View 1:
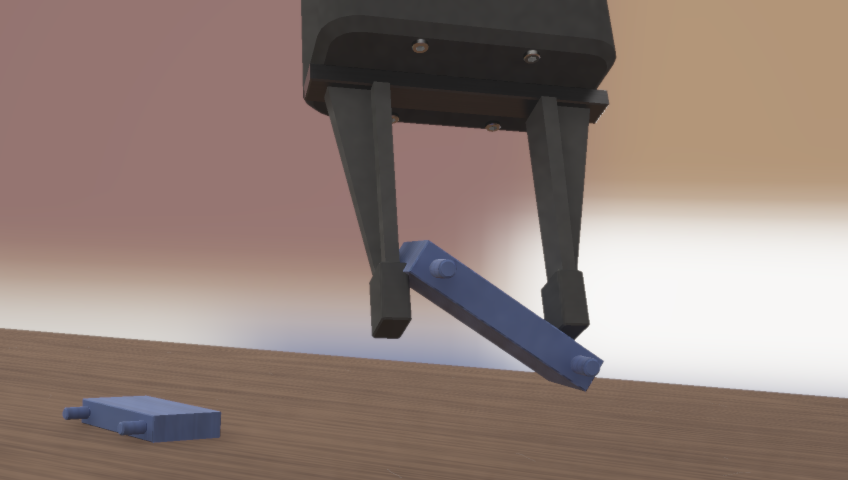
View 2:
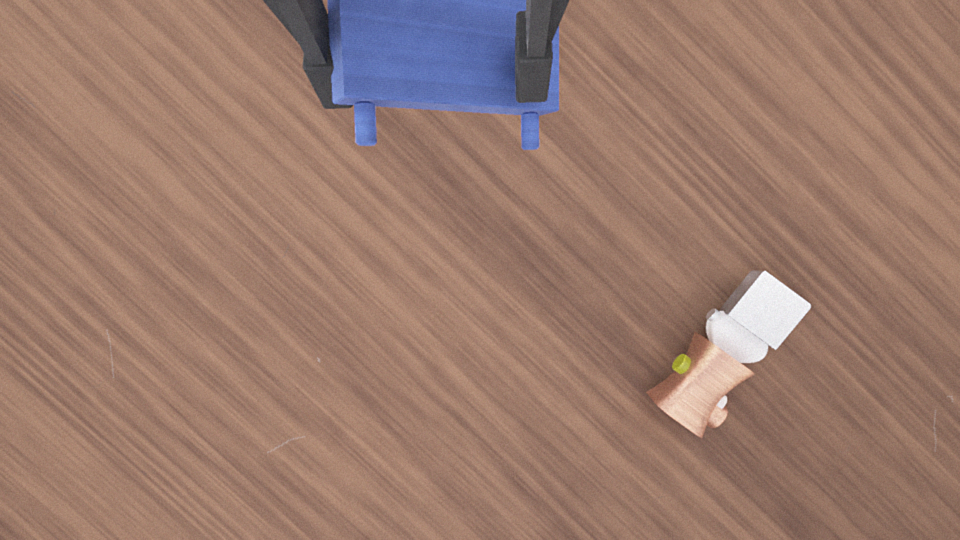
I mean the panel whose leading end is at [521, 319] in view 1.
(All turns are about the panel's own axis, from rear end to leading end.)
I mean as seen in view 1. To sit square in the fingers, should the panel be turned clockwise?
No
